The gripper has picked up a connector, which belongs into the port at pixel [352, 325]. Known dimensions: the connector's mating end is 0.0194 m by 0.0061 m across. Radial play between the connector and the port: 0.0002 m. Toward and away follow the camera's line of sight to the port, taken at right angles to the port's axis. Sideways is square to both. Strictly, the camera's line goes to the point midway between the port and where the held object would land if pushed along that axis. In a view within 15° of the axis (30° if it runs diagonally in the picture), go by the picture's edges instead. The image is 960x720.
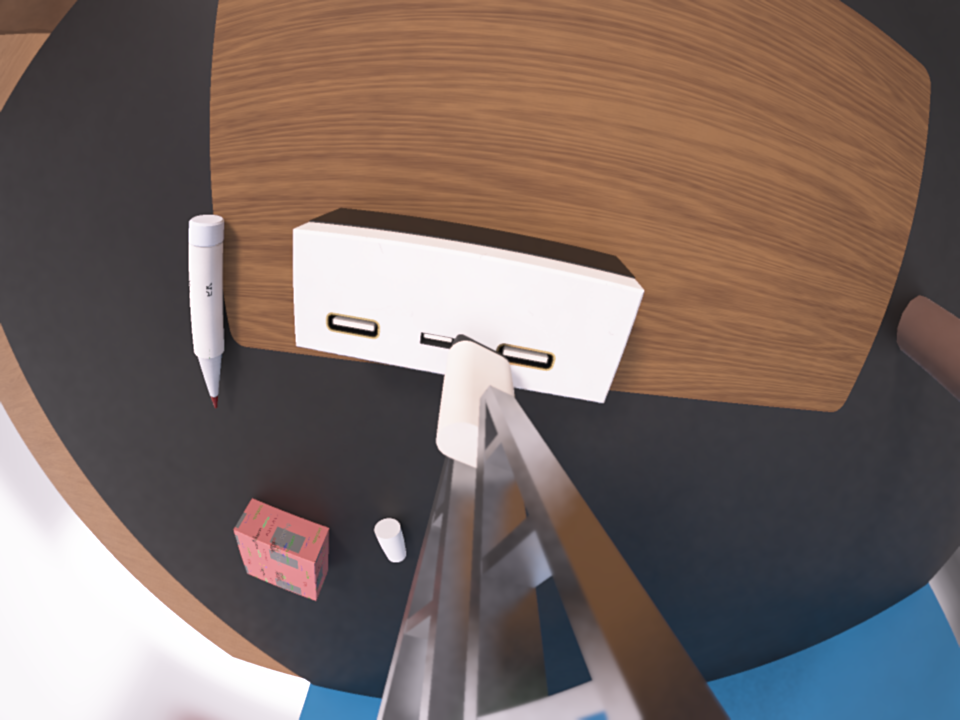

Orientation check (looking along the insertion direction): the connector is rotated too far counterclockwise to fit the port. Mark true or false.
False
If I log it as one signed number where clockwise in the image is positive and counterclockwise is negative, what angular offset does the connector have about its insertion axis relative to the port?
20°
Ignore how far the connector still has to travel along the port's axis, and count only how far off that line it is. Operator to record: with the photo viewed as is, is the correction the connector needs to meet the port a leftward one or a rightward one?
Leftward
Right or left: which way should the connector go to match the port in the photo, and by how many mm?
Left, 44 mm
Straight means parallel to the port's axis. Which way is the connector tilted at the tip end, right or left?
Left
